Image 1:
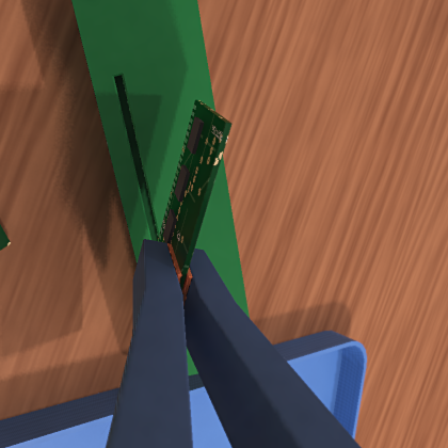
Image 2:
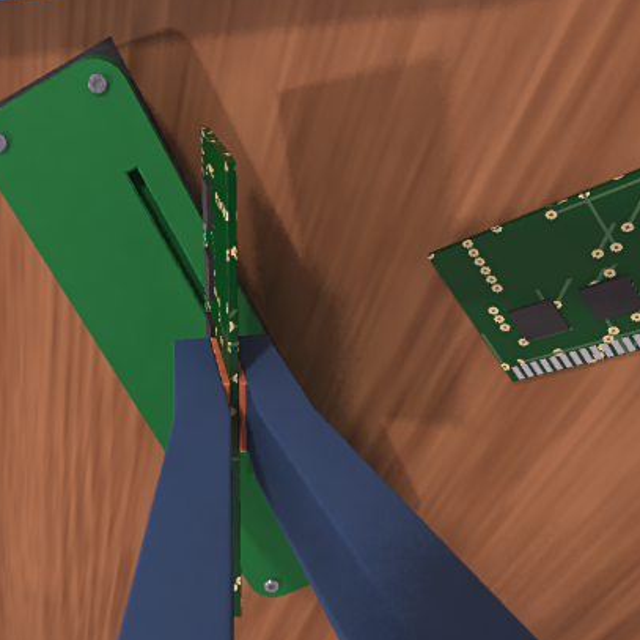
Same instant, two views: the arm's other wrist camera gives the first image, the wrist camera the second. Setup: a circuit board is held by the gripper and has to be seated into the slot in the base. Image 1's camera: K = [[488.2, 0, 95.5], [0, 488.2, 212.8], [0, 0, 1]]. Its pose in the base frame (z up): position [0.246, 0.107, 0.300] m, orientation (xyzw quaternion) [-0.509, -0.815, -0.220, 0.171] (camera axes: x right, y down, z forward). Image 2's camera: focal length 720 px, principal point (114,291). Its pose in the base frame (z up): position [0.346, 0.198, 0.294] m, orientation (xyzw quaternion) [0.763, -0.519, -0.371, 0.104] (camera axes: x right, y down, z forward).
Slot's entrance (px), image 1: (148,210)
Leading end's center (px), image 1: (160,237)
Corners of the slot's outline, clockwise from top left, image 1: (115,81), (122,79), (176,318), (170,319)
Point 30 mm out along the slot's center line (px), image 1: (159,248)
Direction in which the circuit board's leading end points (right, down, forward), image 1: [0.01, -0.36, 0.93]
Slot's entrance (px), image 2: (226,338)
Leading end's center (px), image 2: (209,332)
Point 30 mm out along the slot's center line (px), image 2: (247,402)
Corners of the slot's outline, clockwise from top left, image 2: (130,179), (140,174), (307,474), (299,478)
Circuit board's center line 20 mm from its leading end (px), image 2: (221,373)
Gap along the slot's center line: 8 mm
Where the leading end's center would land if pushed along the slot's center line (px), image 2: (205,318)
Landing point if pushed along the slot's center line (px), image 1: (158,228)

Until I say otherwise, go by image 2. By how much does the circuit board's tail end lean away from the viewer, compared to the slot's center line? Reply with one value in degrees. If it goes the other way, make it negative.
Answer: 0

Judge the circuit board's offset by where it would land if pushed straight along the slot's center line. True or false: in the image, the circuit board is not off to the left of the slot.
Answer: False

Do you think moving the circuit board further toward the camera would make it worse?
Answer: Yes

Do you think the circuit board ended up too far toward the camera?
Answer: Yes

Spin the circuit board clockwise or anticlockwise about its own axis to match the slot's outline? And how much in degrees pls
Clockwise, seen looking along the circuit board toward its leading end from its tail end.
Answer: Anticlockwise, 25 degrees

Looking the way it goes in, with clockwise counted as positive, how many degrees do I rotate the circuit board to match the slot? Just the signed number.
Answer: -25

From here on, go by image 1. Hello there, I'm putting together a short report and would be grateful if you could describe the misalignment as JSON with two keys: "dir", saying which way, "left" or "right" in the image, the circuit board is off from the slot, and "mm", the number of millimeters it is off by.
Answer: {"dir": "right", "mm": 1}

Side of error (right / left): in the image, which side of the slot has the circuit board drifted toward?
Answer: Right
